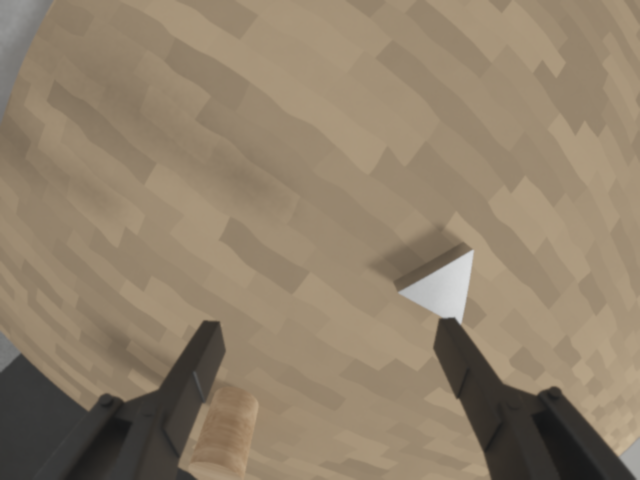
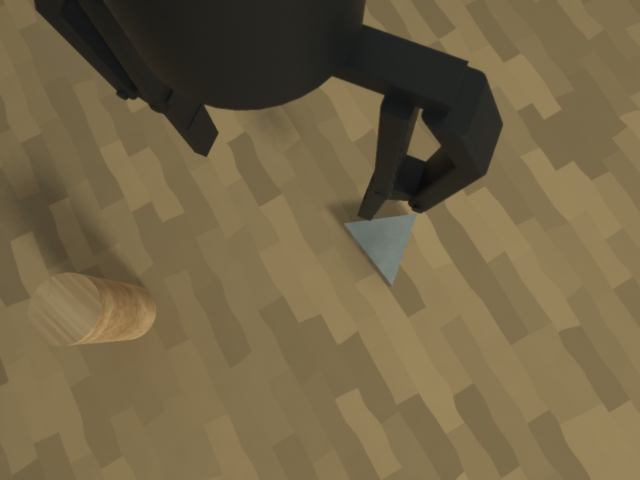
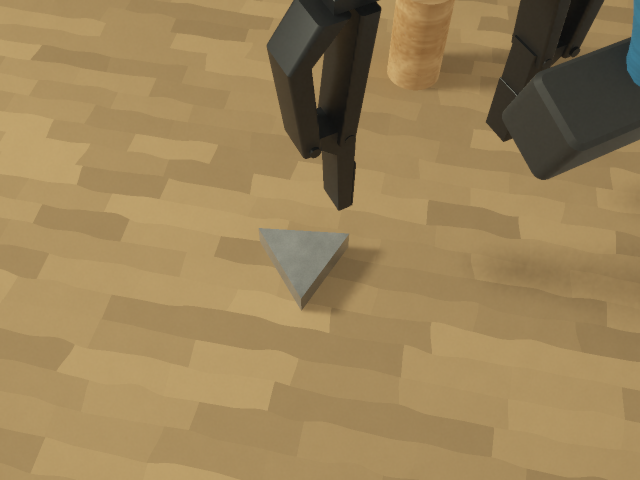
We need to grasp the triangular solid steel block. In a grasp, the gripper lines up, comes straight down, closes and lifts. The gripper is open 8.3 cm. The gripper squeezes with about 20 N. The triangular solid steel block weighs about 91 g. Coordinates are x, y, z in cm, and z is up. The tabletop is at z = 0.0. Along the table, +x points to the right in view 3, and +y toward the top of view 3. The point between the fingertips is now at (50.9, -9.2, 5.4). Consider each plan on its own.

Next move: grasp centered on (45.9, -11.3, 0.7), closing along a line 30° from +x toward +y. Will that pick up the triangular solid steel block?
Yes

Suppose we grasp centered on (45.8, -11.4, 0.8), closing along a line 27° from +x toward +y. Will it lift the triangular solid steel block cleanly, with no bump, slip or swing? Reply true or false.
true

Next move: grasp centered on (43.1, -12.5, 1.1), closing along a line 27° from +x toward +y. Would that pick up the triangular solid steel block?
No

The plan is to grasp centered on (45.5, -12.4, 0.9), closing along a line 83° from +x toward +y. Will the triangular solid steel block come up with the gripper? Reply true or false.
true

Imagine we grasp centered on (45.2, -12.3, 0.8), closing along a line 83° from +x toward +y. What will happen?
It's held firmly, and lifts cleanly.

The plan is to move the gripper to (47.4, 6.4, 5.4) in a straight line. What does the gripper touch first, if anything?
The cylinder
